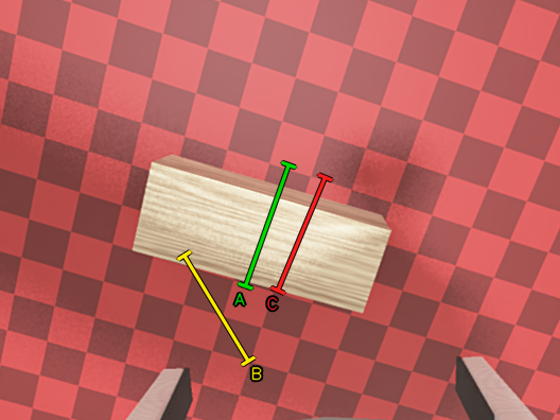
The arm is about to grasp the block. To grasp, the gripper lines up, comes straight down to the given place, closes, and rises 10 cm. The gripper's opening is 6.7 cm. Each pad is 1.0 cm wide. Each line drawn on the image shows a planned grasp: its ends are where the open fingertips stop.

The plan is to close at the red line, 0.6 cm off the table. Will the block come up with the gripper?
Yes.
